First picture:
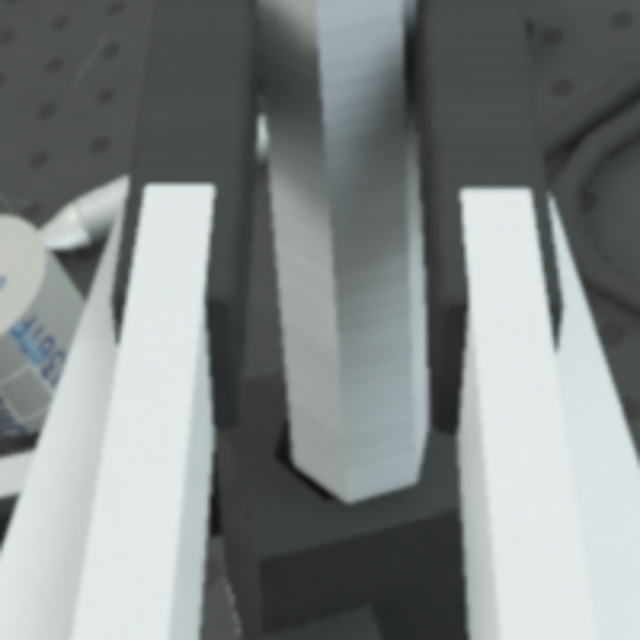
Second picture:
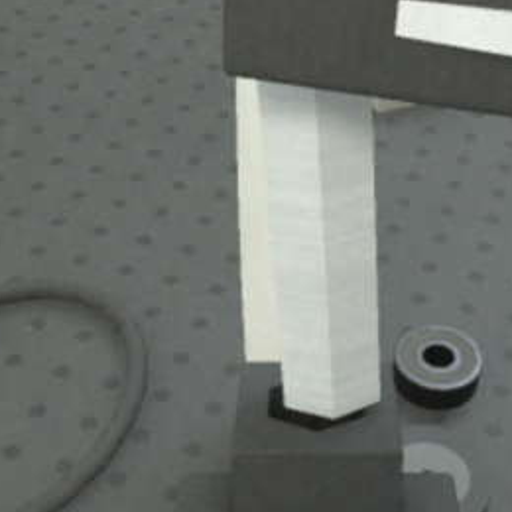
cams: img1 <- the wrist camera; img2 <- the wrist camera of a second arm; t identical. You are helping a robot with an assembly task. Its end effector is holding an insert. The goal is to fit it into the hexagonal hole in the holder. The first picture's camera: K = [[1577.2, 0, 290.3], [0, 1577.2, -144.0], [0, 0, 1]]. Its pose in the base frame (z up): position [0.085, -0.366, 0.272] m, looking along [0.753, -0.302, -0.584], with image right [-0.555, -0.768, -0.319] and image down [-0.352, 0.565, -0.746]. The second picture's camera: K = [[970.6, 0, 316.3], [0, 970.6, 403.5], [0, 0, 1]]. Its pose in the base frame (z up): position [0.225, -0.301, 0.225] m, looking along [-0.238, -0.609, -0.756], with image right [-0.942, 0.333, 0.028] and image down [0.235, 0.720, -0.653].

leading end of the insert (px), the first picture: (361, 444)
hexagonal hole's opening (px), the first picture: (343, 439)
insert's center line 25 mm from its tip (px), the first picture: (352, 274)
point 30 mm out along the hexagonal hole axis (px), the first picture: (339, 245)
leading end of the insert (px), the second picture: (331, 389)
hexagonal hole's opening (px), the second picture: (316, 401)
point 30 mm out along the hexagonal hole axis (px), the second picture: (316, 202)
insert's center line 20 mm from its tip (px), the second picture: (324, 262)
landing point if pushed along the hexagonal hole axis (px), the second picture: (331, 396)
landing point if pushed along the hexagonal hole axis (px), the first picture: (361, 451)
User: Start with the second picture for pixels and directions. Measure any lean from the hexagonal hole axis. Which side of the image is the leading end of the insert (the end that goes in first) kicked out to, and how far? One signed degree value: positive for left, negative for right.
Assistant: -3°
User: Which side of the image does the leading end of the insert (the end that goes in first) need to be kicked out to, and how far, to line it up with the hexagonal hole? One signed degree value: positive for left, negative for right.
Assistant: 3°
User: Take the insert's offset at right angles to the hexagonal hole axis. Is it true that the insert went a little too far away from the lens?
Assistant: Yes
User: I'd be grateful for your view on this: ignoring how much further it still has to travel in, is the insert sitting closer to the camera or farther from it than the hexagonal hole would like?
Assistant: farther
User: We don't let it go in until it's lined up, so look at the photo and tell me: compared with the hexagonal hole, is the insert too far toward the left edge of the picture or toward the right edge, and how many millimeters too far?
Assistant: Toward the right edge, 2.1 mm
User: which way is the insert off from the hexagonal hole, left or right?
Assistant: right
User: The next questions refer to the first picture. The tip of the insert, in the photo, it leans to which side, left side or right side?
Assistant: right
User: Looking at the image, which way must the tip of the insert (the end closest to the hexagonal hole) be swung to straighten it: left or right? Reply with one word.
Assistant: left
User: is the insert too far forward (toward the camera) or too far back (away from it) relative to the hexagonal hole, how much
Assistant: too far forward, 1.6 mm
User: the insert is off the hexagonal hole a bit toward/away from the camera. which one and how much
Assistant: toward, 1.6 mm
